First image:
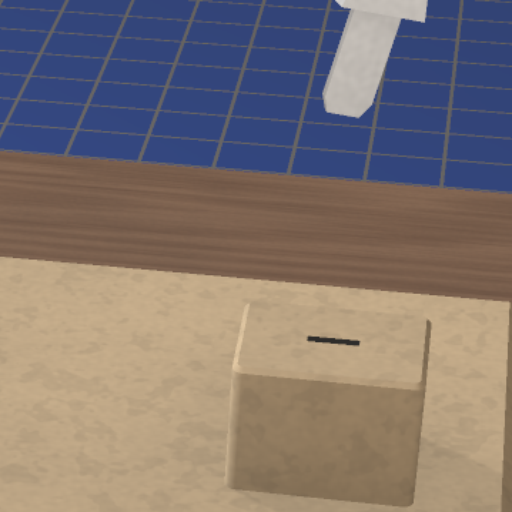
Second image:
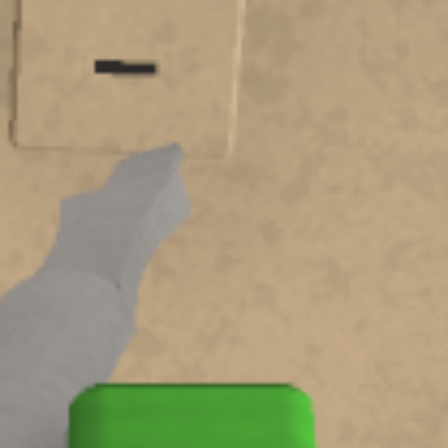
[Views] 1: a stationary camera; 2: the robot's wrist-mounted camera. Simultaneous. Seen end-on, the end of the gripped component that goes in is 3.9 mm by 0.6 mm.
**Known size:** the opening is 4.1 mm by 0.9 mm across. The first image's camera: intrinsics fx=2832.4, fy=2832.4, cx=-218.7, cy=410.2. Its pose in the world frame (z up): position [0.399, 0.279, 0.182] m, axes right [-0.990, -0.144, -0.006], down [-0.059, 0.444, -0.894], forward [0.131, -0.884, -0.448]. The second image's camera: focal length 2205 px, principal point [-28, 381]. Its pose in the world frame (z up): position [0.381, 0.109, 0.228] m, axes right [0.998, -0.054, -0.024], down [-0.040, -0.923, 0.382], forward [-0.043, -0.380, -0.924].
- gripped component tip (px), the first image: [342, 114]
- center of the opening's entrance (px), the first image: [333, 340]
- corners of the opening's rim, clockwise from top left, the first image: [307, 335], [360, 340], [359, 346], [306, 341]
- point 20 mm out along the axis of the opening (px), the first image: [353, 109]
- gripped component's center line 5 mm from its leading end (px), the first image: [362, 52]
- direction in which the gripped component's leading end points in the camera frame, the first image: [-0.23, 0.88, 0.42]
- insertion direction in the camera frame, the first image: [0.02, 0.86, 0.51]
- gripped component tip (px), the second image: [154, 152]
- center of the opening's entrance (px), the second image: [126, 68]
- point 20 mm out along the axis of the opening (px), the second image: [142, 130]
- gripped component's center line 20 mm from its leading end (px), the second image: [82, 287]
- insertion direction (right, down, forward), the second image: [0.02, -0.31, 0.95]
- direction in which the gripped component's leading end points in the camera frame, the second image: [0.25, -0.43, 0.87]
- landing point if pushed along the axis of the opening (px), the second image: [138, 90]
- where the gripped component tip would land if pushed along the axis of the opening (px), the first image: [323, 331]

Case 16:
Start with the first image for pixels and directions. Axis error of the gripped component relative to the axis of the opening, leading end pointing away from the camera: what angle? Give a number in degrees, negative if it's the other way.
-8

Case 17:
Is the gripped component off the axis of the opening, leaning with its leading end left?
yes

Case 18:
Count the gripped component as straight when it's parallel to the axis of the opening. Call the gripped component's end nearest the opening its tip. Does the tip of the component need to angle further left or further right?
Further right

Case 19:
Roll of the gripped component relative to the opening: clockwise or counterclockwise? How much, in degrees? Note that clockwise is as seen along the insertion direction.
22° counterclockwise

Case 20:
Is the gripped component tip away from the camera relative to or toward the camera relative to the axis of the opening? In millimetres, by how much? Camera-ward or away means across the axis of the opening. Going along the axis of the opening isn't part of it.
1.5 mm away

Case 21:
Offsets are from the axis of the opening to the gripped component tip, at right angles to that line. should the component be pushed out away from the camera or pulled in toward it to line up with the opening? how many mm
pulled in toward the camera, 1.5 mm
